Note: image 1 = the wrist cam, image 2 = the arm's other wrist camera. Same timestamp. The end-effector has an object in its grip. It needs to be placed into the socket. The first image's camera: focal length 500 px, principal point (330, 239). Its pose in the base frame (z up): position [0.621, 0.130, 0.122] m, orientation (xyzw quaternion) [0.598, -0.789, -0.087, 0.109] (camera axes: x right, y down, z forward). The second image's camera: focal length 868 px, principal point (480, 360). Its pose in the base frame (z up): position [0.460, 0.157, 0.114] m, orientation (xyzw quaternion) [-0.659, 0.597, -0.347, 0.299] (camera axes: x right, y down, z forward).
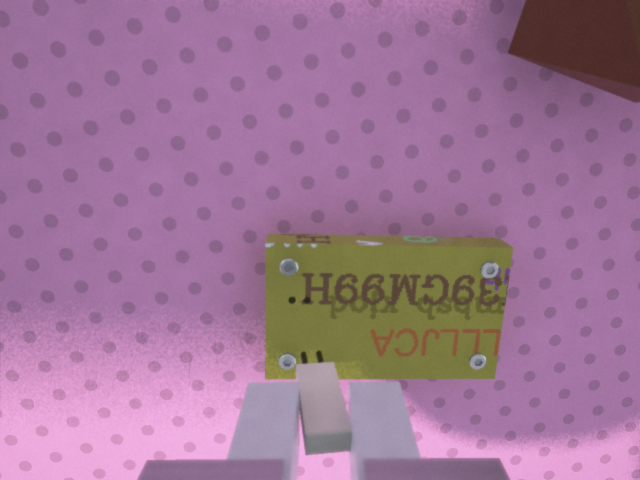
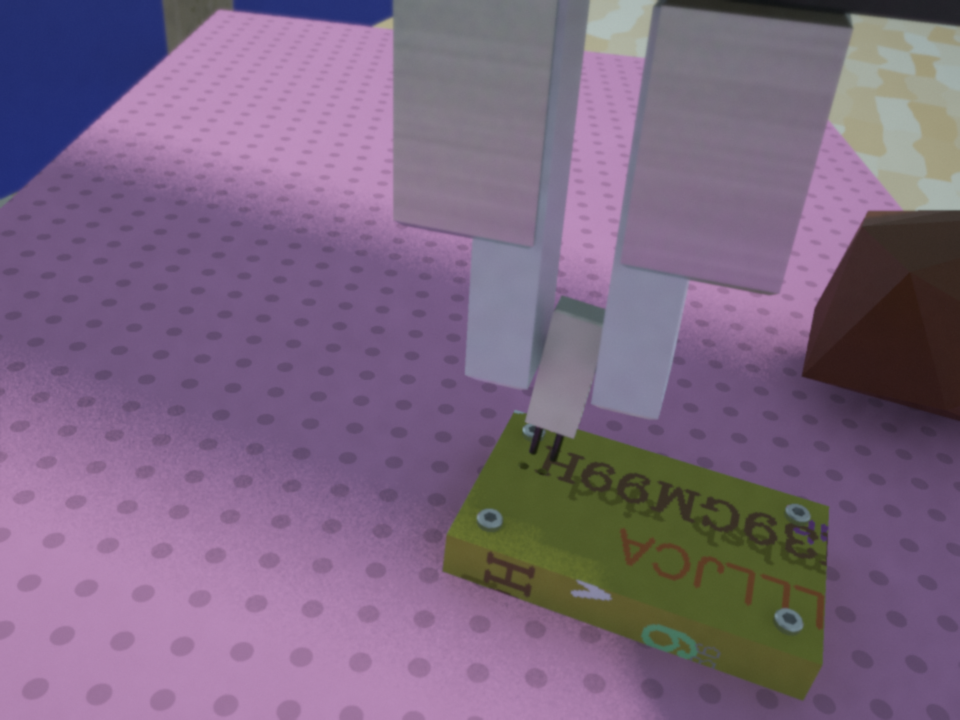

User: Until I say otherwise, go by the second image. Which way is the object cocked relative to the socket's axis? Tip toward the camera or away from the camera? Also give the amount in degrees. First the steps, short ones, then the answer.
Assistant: If it were straight, the object would be seen about 49° from end-on
It's seen about 46° from end-on
Its tail end leans 49 - 46 = 3° toward the camera, so its tip points away from the camera
Answer: 3° away
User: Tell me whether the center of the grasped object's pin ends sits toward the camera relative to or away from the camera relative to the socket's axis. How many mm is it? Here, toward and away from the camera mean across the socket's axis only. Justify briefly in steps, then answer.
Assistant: The second image: tip at (543, 455), socket at (533, 468)
The first image: tip at (311, 353), socket at (299, 300)
Let g be the gap along the axis, d the offset away from the second image's camera, and s the offset to the right in the second image
s ≈ 1.3 mm
In the second image it looks 2.3 mm out along the axis: 0.74 g + 0.67 d = 2.3
In the first image it looks 12.0 mm out along the axis: 0.38 g - 0.92 d - 0.12 s = 12.0
Solving: g = 11.0 mm, d = -8.7 mm
Answer: 8.7 mm toward
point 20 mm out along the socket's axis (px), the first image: (300, 338)
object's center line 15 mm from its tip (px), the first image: (318, 392)
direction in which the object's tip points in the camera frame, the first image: [-0.14, -0.30, 0.94]
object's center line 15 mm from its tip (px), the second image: (562, 386)
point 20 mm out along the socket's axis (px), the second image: (549, 379)
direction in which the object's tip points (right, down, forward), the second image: [-0.15, 0.77, 0.62]
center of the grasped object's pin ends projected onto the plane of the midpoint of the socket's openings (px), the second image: (534, 502)
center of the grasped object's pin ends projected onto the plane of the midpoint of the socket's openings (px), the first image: (309, 332)
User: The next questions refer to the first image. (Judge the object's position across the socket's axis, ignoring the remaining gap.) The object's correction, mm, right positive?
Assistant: -2.2 mm
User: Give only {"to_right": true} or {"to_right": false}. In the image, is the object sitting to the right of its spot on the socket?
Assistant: {"to_right": true}
